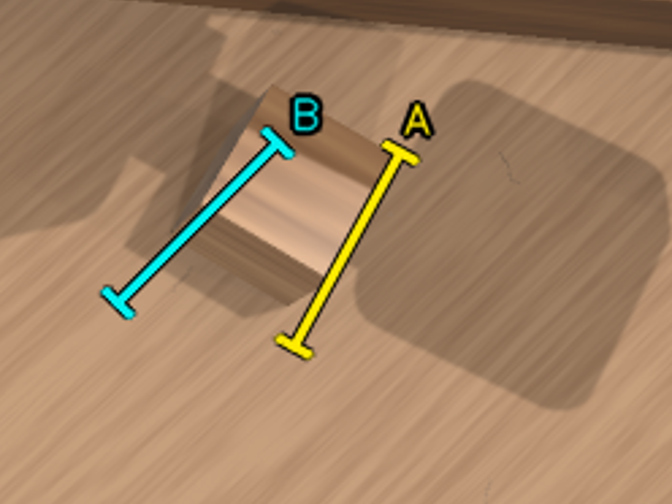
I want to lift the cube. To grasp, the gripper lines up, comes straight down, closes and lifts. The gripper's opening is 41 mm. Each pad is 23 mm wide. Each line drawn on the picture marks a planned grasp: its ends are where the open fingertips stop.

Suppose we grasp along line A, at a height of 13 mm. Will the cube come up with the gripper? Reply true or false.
true
